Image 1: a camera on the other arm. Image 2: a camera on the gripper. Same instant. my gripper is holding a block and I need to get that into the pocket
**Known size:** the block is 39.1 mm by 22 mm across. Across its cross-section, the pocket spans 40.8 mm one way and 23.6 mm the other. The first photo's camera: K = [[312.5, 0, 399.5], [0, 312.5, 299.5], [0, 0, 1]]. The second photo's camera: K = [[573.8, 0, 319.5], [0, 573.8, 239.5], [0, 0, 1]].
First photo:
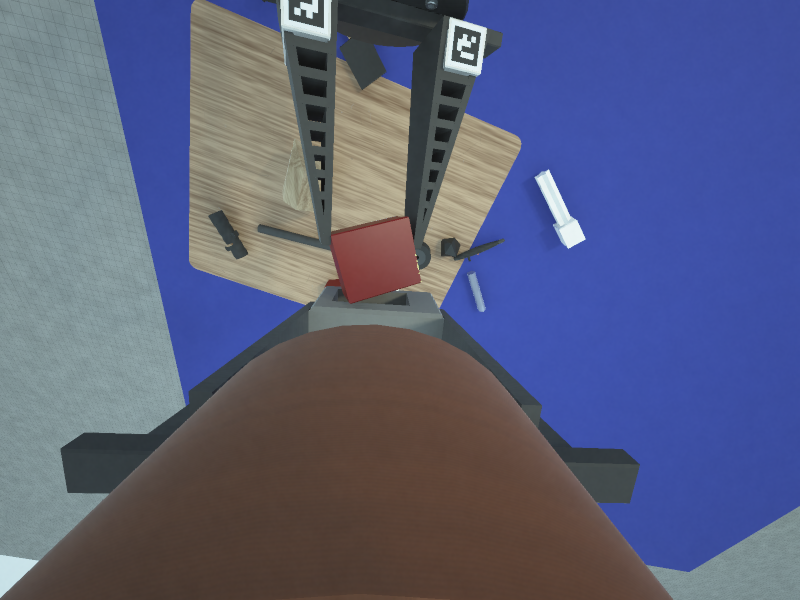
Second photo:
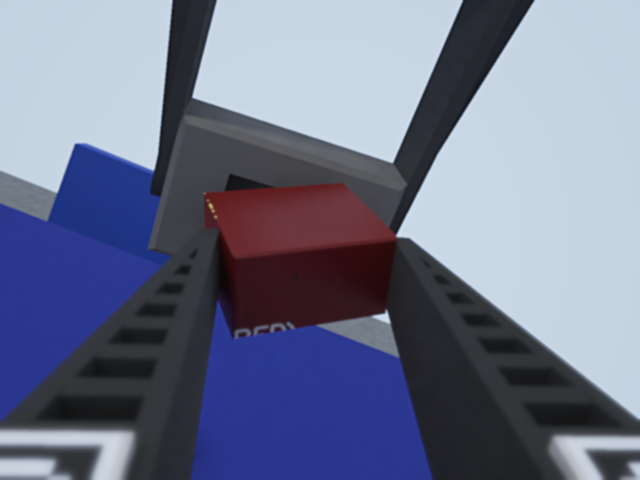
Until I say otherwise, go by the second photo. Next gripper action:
Swing the block's back end 16° to the left and 5° toward the viewer, pivoting on its leading end. Roll it 16° clockwise, as seen from its back end. Move the block 3.3 mm to the right and 5.0 mm away from the viewer. Then push it straight in.
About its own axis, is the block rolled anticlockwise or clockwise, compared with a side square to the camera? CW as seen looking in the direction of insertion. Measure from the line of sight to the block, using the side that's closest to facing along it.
clockwise
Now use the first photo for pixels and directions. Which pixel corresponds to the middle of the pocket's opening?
(371, 296)
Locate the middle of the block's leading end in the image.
(381, 288)
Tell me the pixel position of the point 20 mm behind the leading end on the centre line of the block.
(372, 253)
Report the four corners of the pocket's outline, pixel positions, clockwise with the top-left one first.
(338, 288), (406, 293), (409, 305), (331, 300)
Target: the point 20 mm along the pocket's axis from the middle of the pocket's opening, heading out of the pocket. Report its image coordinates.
(373, 261)
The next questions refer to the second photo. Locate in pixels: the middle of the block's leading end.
(274, 223)
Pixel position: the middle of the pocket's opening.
(286, 230)
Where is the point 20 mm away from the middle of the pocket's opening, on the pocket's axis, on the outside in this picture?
(287, 261)
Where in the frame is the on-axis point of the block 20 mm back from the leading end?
(296, 257)
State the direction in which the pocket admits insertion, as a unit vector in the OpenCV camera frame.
[-0.08, -0.41, 0.91]
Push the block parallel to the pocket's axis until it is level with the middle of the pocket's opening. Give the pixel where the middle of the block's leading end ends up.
(274, 215)
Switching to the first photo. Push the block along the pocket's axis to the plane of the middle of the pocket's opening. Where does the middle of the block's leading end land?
(380, 299)
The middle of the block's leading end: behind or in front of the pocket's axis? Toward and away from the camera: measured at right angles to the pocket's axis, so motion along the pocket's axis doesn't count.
in front
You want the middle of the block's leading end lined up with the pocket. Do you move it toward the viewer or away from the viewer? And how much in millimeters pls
3.6 mm away
